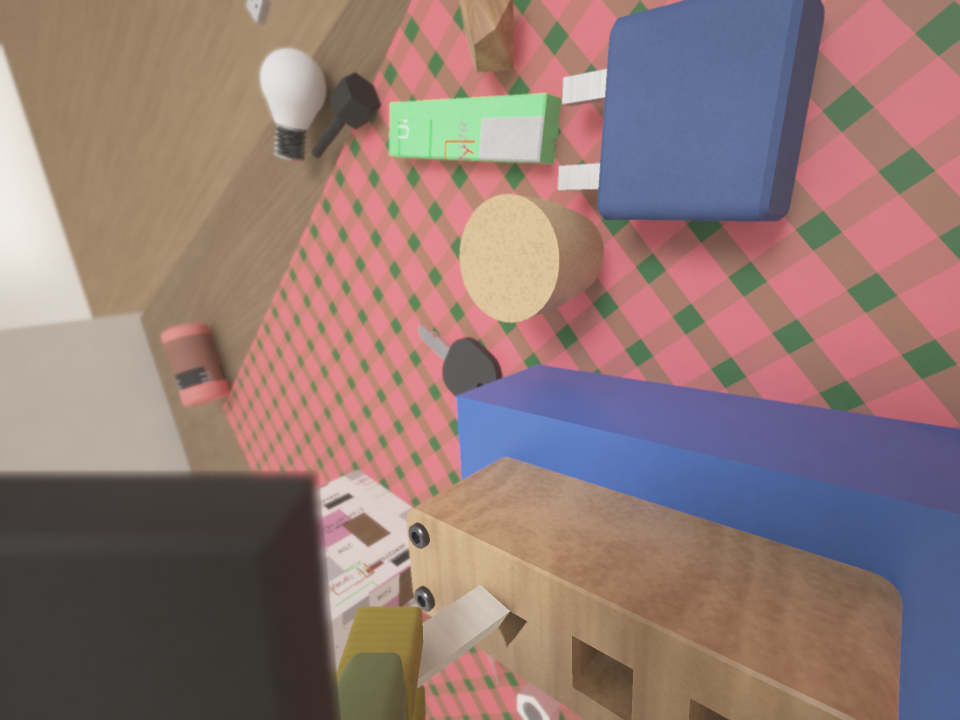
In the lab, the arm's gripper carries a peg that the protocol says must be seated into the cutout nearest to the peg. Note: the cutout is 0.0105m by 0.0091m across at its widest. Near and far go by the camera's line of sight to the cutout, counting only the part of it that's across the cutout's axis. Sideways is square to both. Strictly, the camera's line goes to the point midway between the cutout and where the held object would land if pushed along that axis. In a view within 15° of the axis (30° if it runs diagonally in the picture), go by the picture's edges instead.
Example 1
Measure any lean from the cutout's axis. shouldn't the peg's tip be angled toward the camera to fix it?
no
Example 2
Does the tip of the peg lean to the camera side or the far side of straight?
It leans to the camera side, by 10°.
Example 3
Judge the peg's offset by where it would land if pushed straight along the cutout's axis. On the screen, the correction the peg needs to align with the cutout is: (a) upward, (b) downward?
(b) downward
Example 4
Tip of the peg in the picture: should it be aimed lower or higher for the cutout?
higher
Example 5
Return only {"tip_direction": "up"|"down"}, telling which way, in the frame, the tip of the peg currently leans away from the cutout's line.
{"tip_direction": "down"}
